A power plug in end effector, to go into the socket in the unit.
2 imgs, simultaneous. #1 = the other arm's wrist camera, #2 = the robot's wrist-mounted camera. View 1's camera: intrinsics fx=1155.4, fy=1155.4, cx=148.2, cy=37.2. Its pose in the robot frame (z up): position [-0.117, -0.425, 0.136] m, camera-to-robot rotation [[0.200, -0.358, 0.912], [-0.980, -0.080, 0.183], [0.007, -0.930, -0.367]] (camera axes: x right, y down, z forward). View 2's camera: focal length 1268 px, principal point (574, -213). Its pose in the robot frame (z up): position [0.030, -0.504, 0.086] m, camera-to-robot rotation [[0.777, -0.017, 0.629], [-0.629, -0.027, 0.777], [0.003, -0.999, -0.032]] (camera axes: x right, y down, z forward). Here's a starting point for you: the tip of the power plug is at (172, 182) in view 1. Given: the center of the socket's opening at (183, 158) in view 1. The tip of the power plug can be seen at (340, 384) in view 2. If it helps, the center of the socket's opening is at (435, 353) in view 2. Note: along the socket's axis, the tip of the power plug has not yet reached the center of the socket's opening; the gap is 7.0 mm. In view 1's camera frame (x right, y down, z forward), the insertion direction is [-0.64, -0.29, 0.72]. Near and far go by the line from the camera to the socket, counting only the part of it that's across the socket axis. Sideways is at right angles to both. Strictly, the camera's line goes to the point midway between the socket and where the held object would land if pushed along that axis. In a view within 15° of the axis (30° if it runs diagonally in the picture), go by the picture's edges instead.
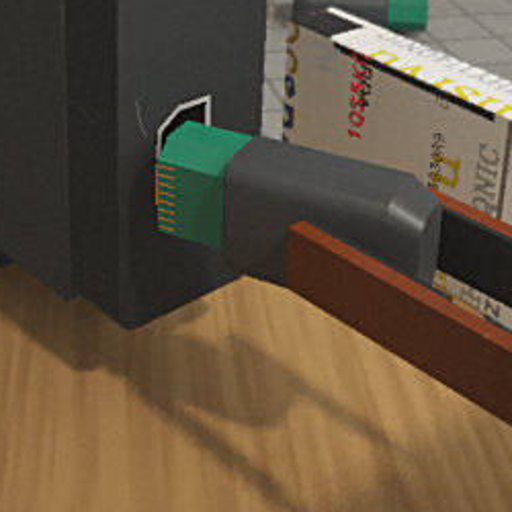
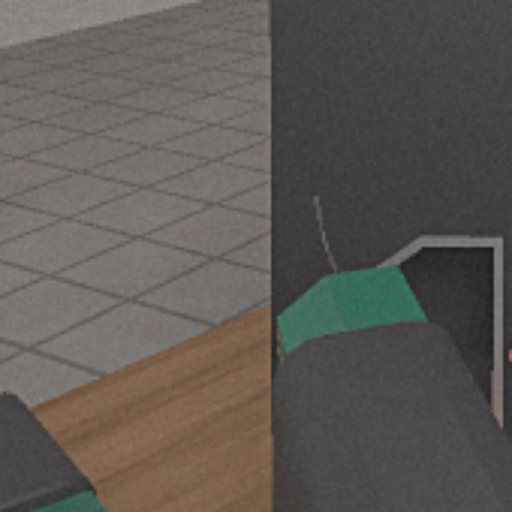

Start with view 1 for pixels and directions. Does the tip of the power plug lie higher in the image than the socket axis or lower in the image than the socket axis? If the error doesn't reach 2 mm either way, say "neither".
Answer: lower
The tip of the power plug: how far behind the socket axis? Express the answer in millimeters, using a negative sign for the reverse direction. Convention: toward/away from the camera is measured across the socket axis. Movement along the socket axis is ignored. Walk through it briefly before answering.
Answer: View 1: tip at (172, 182), socket at (183, 158)
View 2: tip at (340, 384), socket at (435, 353)
Let g be the gap along the axis, d the offset away from view 1's camera, and s the offset downward in view 1
s ≈ 5.6 mm
In view 1 it looks 0.4 mm out along the axis: 0.75 g + 0.66 d - 0.01 s = 0.4
In view 2 it looks -9.0 mm across the axis (right is positive): 0.9 d - 0.44 s = -9.0
Solving: g = 7.0 mm, d = -7.3 mm
So: -7.3
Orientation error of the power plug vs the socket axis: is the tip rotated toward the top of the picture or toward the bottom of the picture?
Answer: down
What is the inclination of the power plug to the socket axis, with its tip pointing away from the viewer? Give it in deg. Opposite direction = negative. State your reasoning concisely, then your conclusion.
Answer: If it were straight, the power plug would be seen about 49° from end-on
It's seen about 64° from end-on
Its tail end leans 64 - 49 = 15° away from the viewer, so its tip points toward the viewer
So: -15
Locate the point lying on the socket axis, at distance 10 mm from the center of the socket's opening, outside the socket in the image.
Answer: (214, 175)
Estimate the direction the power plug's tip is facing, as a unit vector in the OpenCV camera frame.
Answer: [-0.86, -0.18, 0.48]
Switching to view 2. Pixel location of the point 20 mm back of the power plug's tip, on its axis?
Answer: (375, 487)
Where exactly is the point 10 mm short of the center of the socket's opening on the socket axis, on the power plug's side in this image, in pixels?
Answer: (424, 400)
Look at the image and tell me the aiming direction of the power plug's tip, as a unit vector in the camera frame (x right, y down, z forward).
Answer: [-0.33, -0.02, 0.94]
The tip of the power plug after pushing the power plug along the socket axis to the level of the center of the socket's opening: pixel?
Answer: (351, 352)
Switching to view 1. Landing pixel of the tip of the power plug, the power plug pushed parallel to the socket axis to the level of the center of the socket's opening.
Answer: (150, 170)
